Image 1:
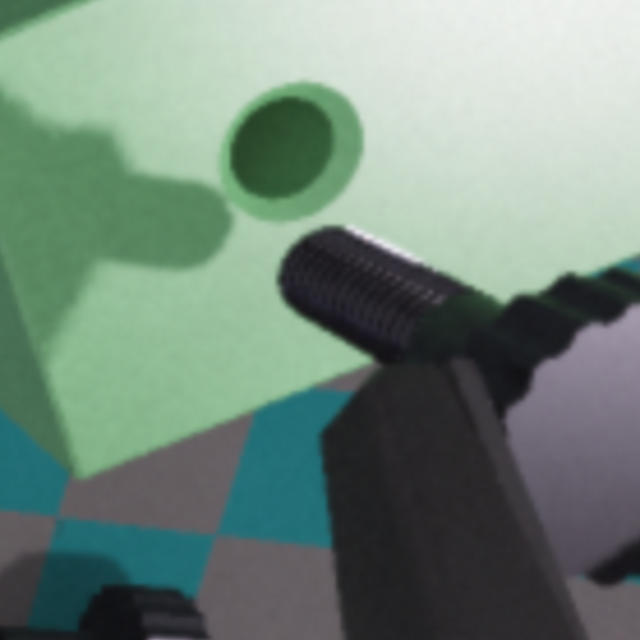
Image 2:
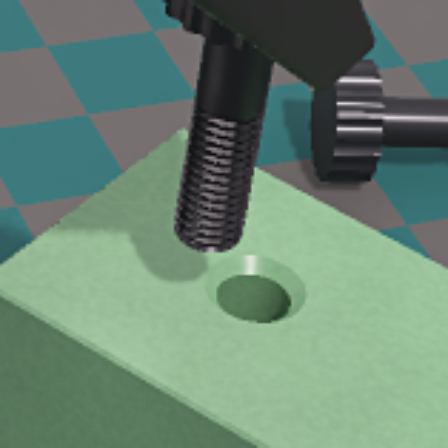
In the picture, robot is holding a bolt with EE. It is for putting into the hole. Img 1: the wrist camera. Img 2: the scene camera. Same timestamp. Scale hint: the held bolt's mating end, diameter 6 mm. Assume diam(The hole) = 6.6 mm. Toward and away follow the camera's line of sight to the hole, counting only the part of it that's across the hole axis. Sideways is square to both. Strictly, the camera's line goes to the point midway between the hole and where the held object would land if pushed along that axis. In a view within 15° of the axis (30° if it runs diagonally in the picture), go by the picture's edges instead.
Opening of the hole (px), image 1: (291, 152)
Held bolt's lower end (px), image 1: (323, 271)
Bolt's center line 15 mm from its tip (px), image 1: (468, 349)
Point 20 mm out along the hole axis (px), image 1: (477, 236)
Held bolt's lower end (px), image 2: (207, 232)
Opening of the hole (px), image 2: (255, 288)
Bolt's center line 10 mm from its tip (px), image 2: (223, 140)
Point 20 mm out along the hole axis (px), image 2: (290, 107)
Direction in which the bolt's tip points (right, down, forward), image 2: [-0.08, 0.76, 0.65]
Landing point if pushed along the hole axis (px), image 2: (196, 298)
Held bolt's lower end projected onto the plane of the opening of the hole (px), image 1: (263, 238)
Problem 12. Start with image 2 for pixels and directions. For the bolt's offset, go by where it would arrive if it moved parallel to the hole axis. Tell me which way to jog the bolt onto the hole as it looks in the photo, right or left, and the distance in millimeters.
Right, 5 millimeters
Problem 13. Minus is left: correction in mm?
5 mm
